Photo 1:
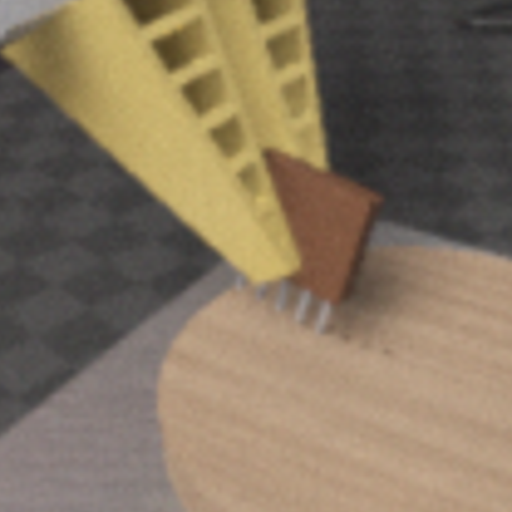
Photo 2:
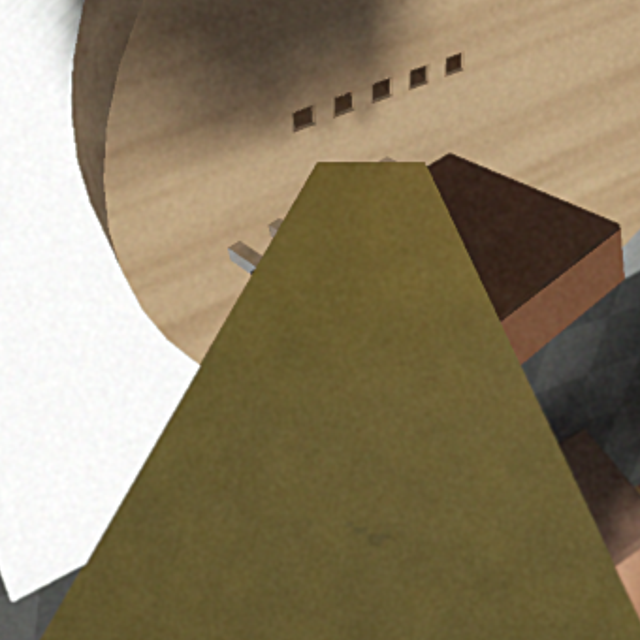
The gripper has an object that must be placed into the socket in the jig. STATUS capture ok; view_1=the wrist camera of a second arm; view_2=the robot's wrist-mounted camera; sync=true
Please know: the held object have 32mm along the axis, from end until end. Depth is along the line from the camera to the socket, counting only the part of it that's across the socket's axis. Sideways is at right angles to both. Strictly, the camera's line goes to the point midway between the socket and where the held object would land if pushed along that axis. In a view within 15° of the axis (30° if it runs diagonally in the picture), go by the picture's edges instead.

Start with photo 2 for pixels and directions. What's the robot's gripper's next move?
Tilt the object's tail end 17° to the left and 7° further from the camera, pivoting on its leading end. Move the object 14 mm to the right. Then guide it straight in.
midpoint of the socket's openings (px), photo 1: (347, 337)
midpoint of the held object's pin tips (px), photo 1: (279, 309)
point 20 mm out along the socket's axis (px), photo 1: (347, 256)
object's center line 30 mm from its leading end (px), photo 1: (319, 180)
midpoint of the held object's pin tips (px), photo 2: (313, 205)
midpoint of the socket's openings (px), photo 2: (382, 90)
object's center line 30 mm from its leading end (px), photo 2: (517, 319)
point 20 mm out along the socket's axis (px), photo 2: (481, 193)
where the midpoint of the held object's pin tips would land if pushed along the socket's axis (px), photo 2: (287, 170)
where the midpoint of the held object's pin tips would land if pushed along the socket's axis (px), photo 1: (280, 335)
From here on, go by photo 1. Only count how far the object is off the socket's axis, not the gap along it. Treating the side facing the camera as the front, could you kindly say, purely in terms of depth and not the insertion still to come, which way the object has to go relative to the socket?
Toward the front
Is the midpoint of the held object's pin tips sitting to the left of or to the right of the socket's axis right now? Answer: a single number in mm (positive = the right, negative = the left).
-14
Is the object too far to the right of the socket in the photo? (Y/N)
N
